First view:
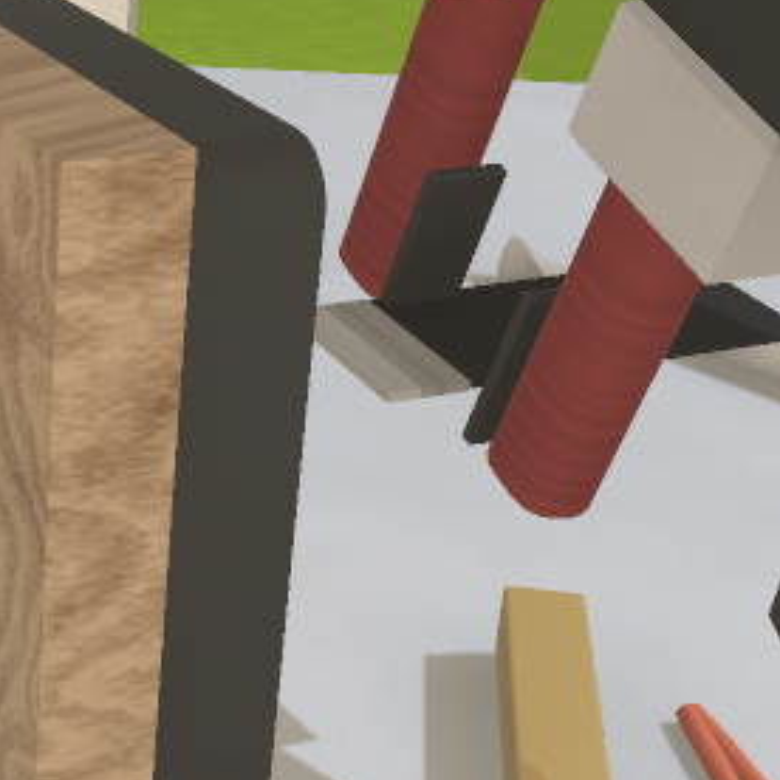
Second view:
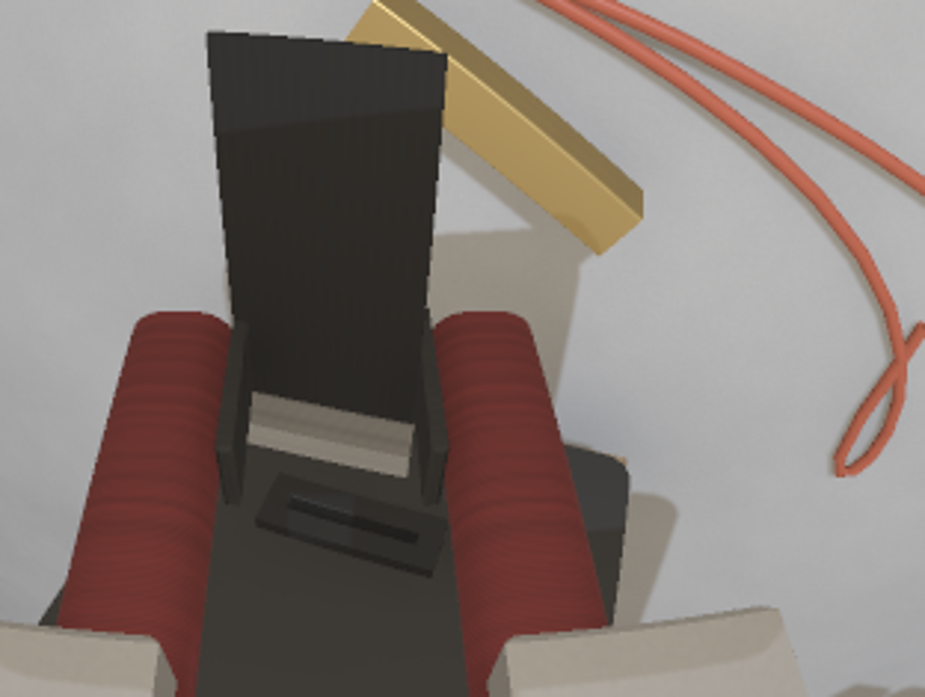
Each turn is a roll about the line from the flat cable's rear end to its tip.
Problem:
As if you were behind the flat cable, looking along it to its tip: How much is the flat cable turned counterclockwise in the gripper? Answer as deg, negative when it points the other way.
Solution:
-16

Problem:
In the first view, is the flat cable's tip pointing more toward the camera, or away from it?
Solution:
toward
